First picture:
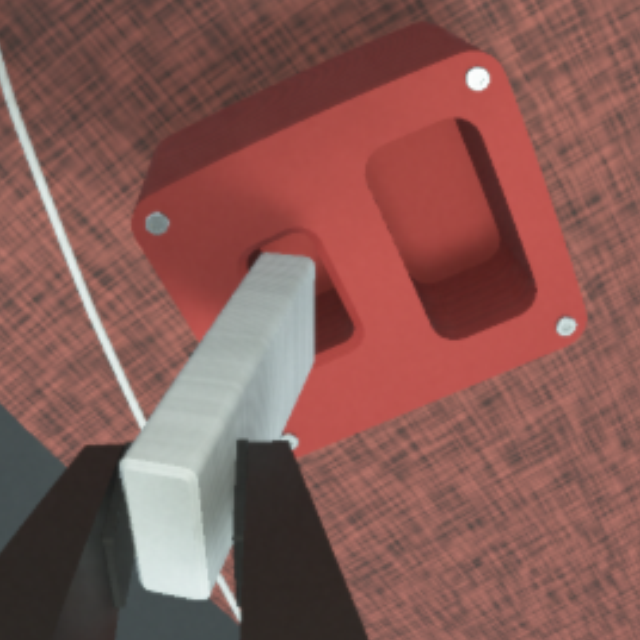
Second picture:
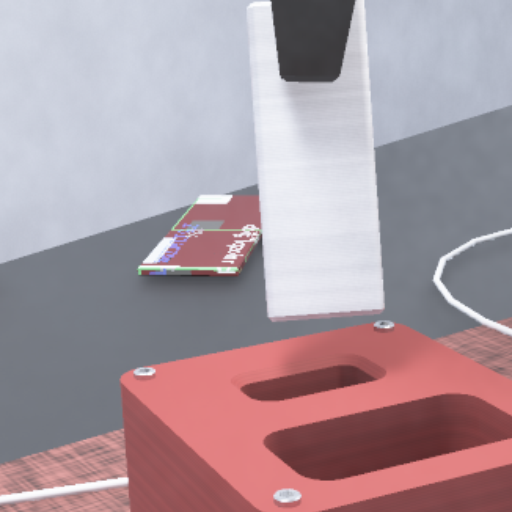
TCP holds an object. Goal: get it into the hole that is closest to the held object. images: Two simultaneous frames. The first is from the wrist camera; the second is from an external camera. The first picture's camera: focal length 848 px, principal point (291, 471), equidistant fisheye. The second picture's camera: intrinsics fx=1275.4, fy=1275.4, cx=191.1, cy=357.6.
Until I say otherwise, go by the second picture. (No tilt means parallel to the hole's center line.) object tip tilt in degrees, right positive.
3
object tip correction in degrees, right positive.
-3
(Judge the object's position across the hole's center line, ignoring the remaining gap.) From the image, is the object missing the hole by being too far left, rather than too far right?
No
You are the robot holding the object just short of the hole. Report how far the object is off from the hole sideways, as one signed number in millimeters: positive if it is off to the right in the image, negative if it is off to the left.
+3.7 mm
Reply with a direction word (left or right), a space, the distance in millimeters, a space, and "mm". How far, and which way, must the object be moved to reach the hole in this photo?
left 3.7 mm
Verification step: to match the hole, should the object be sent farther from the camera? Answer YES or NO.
NO
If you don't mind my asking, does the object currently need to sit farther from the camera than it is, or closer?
closer
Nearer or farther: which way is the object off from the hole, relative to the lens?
Farther
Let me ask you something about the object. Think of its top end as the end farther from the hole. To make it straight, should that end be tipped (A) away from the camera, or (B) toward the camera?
B
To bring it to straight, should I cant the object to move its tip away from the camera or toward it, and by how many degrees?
Tip away from the camera, 18°
